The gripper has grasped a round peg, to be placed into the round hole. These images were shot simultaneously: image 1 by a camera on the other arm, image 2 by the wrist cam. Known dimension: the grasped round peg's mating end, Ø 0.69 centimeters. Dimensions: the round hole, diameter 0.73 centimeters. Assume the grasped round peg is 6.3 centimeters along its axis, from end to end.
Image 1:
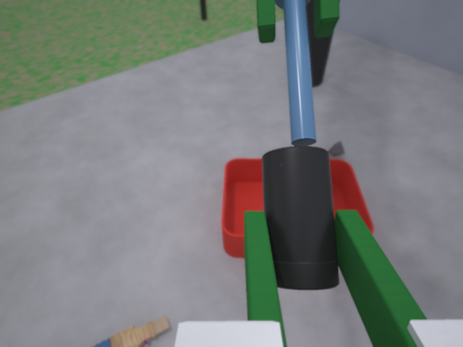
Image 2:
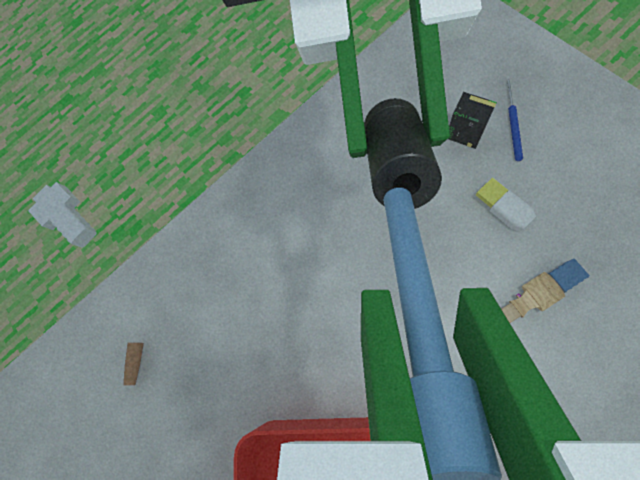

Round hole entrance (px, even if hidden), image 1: [294, 154]
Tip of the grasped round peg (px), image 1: [303, 142]
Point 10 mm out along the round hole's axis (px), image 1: [292, 120]
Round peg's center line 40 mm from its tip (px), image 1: [295, 21]
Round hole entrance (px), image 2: [406, 184]
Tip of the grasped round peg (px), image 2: [397, 198]
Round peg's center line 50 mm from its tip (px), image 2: [436, 390]
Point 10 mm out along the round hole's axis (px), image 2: [413, 209]
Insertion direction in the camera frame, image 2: [0.01, -0.68, 0.73]
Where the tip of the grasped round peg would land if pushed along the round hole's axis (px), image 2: [395, 189]
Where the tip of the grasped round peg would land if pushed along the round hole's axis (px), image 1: [304, 155]
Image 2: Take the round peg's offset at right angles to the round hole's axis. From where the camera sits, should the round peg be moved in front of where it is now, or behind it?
in front
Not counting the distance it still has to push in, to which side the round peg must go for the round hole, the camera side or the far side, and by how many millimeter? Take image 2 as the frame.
To the camera side, 1 mm.
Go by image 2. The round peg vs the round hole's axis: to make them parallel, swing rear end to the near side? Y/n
Yes
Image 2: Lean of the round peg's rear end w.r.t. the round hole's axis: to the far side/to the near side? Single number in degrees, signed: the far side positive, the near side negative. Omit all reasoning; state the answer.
2.0
